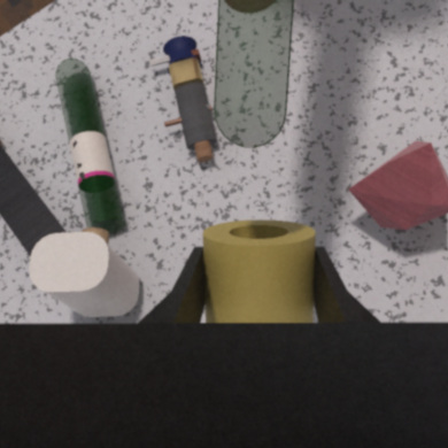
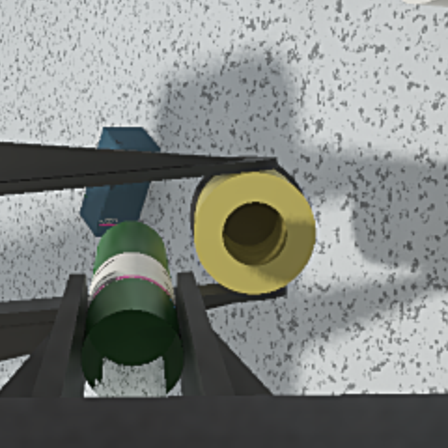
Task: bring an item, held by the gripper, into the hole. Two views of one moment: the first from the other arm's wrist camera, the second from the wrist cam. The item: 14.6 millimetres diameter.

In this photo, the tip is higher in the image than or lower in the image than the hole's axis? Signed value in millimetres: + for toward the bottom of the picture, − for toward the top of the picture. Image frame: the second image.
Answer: 0.6

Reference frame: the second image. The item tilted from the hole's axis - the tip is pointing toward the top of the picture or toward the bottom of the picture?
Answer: Up

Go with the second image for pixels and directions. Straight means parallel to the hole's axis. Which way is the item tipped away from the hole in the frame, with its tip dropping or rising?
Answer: rising
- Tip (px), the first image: (248, 147)
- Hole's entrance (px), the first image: (259, 231)
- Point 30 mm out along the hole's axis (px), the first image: (258, 109)
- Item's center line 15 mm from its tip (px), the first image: (252, 69)
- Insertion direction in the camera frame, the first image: [0.01, 0.96, 0.30]
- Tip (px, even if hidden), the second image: (131, 249)
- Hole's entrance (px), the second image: (254, 234)
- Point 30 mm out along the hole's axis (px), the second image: (261, 252)
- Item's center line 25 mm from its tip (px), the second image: (131, 274)
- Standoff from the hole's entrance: 23.9 mm
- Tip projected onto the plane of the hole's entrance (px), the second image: (138, 235)
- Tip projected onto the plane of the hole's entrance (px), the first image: (249, 261)

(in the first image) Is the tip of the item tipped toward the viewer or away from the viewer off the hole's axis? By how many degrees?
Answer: Toward, 4°

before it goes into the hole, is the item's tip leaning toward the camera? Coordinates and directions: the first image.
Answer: yes
